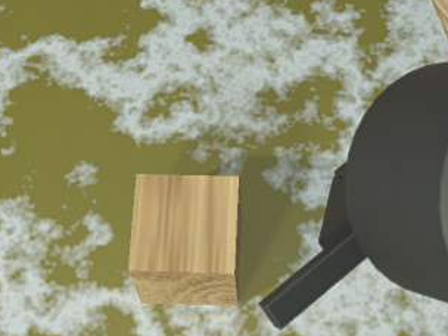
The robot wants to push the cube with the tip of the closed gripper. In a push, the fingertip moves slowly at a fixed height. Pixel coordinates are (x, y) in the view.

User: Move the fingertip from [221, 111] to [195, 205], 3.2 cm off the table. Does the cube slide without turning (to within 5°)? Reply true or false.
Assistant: true
